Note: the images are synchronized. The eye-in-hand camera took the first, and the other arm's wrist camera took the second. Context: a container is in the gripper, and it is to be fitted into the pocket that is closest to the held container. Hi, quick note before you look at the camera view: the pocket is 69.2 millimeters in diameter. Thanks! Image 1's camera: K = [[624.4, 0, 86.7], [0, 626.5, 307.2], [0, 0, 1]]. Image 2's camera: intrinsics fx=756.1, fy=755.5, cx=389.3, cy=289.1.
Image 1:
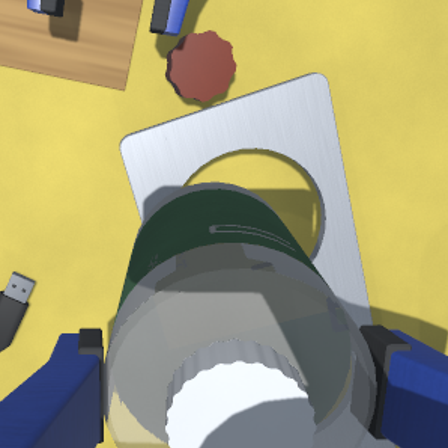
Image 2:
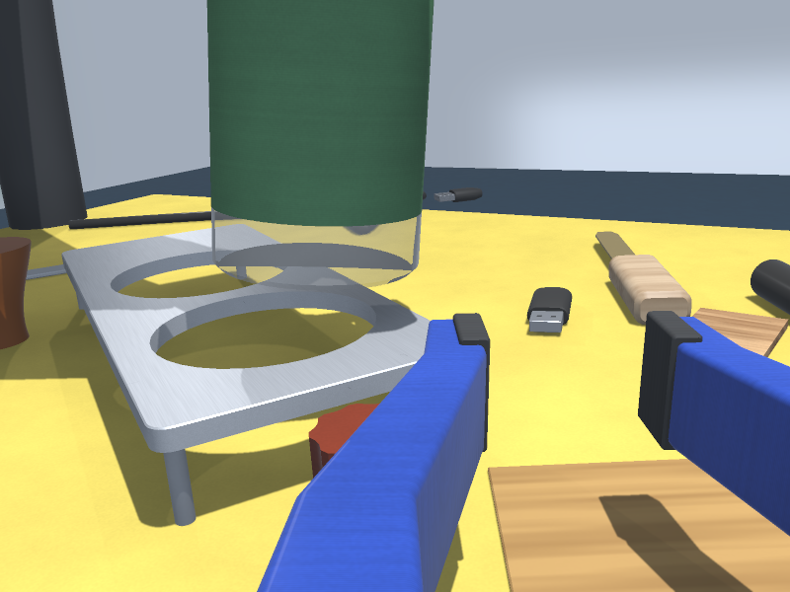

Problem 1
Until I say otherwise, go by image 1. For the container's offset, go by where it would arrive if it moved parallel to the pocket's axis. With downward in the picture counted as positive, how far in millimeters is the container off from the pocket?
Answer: +9.2 mm
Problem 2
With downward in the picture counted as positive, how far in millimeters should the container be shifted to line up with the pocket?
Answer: -9.2 mm
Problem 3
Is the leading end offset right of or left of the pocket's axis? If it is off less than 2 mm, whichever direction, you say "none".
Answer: Left
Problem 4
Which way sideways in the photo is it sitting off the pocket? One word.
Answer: left
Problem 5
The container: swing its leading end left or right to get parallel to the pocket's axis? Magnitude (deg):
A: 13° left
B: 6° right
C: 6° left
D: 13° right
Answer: C
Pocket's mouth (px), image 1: (246, 228)
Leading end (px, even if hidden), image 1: (209, 258)
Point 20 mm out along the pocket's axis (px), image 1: (256, 240)
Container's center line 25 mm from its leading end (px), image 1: (212, 276)
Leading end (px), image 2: (316, 263)
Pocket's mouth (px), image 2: (265, 324)
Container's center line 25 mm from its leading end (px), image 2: (318, 185)
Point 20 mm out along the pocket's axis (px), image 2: (257, 262)
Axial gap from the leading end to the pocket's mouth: 15.4 mm
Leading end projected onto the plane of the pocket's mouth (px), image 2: (320, 309)
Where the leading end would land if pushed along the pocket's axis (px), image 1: (203, 248)
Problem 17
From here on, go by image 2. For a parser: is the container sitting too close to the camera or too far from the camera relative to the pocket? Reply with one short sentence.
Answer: It is too far from the camera.
